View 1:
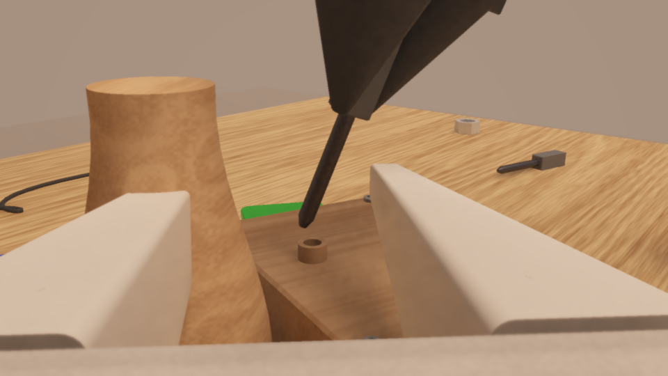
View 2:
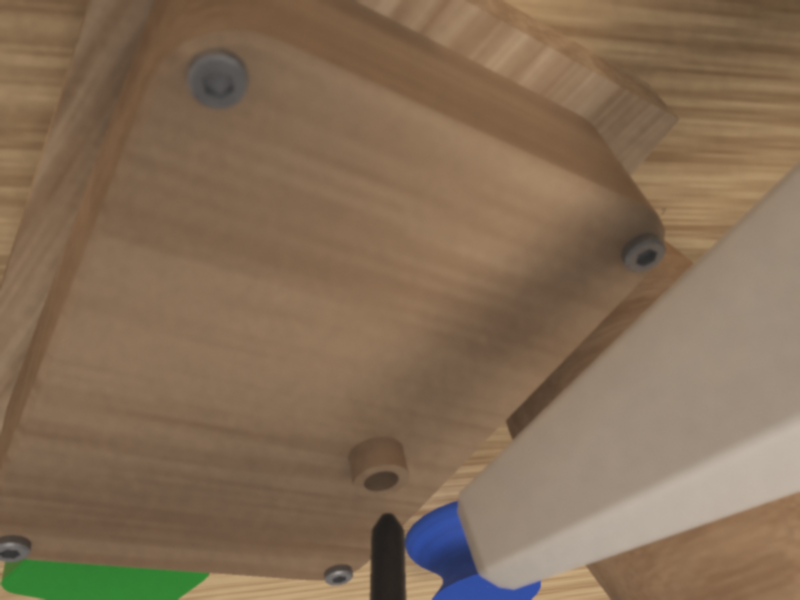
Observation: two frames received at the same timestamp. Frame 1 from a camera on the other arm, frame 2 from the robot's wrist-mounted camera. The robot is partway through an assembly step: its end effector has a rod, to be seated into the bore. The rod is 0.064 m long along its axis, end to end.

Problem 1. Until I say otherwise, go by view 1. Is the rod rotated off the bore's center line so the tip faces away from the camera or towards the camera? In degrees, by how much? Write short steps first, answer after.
If it were straight, the rod would be seen about 69° from end-on
It's seen about 69° from end-on
Its rear end leans 69 - 69 = 0°
Answer: 0°

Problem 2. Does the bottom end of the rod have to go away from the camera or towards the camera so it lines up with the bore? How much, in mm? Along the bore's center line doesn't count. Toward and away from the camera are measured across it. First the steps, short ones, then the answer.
View 1: tip at (302, 226), bore at (312, 242)
View 2: tip at (387, 518), bore at (381, 481)
Let g be the gap along the axis, d the offset away from view 1's camera, and s the offset to the right in view 1
s ≈ -3.1 mm
In view 1 it looks 5.1 mm out along the axis: 0.92 g + 0.38 d = 5.1
In view 2 it looks -0.2 mm across the axis (right is positive): -0.9 d - 0.44 s = -0.2
Solving: g = 4.8 mm, d = 1.7 mm
Answer: 1.7 mm towards

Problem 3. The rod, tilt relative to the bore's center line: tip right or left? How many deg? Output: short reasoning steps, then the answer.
Tip at (302, 226)
30 mm back along its center line: (337, 139)
If it were straight, that would be at (302, 132)
The difference has a component of 35.5 px right
At about 3.34 px/mm, that's 35.5 / 3.34 = 10.6 mm
Its rear end leans asin(10.6 / 30) = 21° that way, so its tip points left
Answer: 21° left
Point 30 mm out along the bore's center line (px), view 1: (312, 149)
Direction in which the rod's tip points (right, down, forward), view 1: [-0.36, 0.89, 0.28]
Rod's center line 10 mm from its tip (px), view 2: (388, 566)
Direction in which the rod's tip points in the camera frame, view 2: [-0.02, -0.44, 0.90]
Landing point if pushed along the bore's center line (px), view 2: (382, 492)
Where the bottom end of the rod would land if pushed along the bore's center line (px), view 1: (302, 240)
